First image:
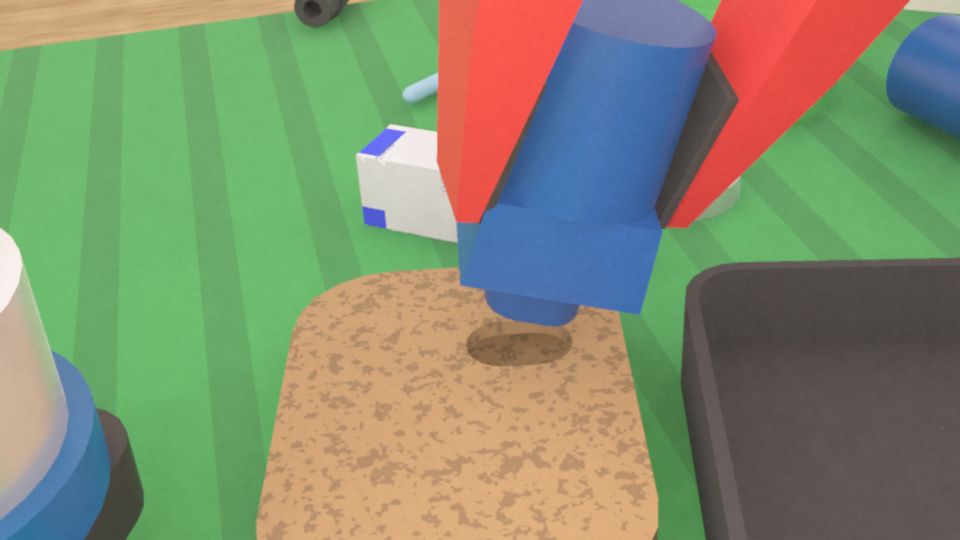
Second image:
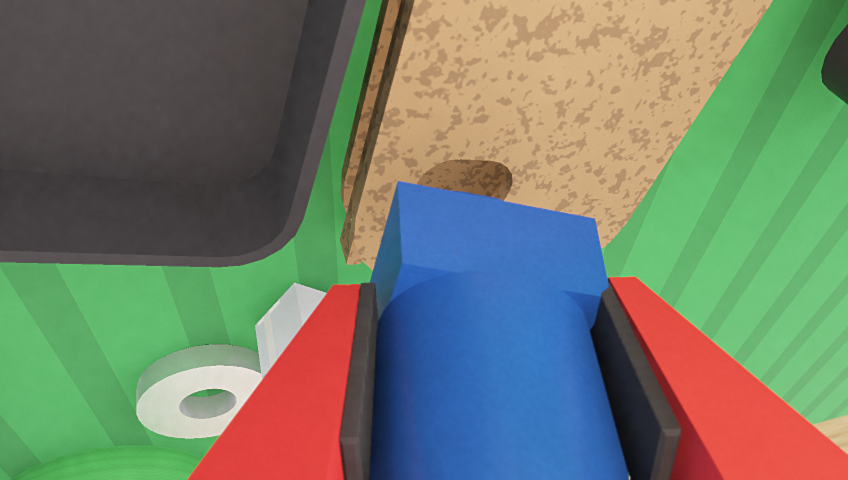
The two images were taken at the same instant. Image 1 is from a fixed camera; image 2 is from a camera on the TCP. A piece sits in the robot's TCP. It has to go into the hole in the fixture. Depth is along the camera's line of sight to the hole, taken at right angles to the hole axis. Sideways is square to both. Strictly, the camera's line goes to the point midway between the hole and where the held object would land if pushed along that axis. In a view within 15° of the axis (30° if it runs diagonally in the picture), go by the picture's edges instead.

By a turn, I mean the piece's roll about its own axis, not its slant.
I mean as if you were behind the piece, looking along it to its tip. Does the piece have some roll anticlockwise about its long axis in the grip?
No
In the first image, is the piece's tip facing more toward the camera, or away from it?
Away
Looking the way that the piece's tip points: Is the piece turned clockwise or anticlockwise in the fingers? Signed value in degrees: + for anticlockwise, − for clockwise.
-15
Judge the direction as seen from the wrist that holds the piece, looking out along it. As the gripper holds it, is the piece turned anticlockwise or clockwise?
Clockwise
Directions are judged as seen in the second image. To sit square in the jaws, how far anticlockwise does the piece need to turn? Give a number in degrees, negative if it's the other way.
15
